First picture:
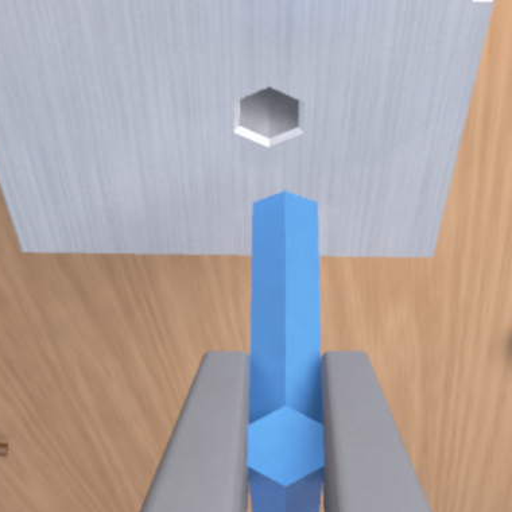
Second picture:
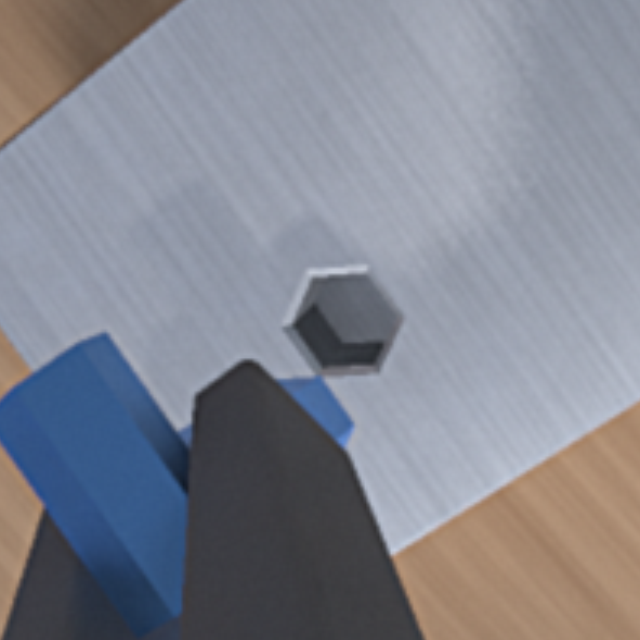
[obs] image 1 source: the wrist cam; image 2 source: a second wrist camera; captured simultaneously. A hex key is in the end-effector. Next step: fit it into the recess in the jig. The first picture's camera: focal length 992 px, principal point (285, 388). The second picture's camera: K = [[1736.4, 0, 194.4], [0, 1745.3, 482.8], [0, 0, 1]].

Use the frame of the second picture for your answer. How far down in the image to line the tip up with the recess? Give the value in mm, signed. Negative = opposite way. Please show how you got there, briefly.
Tip at (300, 427), recess at (342, 322)
Gap along the axis ≈ 20.6 mm
Pushed straight in, it lands at (346, 369)
Its miss has a component of 47.2 px down in the image
Scale that way ≈ 10.68 px/mm
Offset = 47.2 / 10.68 = 4.4 mm
=> -4.4
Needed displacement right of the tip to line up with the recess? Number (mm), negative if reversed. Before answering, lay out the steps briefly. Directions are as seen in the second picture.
Tip at (300, 427), recess at (342, 322)
Gap along the axis ≈ 20.6 mm
Pushed straight in, it lands at (346, 369)
Its miss has a component of 5.5 px right
Scale that way ≈ 10.73 px/mm
Offset = 5.5 / 10.73 = 0.5 mm
=> -0.5
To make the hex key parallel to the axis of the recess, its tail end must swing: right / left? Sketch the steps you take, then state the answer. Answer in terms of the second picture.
Tip at (300, 427)
30 mm back along its center line: (180, 514)
If it were straight, that would be at (204, 545)
The difference has a component of 24.3 px left
At about 14.75 px/mm, that's 24.3 / 14.75 = 1.6 mm
Its tail end leans asin(1.6 / 30) = 3° that way, so its tip points right
=> right
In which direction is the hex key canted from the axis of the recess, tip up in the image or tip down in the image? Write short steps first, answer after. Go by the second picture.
Tip at (300, 427)
30 mm back along its center line: (180, 514)
If it were straight, that would be at (204, 545)
The difference has a component of 28.7 px up in the image
At about 14.5 px/mm, that's 28.7 / 14.5 = 2.0 mm
Its tail end leans asin(2.0 / 30) = 4° that way, so its tip points down in the image
=> down
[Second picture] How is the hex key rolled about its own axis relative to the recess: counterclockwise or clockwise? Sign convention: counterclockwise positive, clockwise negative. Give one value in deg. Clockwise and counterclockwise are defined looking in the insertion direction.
1
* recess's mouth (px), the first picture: (268, 117)
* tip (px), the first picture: (285, 210)
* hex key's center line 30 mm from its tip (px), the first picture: (285, 422)
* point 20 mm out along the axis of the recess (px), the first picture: (267, 225)
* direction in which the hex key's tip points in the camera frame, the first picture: [0.00, -0.90, 0.44]
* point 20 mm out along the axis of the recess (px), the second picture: (296, 372)
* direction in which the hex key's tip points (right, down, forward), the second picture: [0.32, -0.22, 0.92]
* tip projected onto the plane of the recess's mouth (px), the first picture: (285, 97)
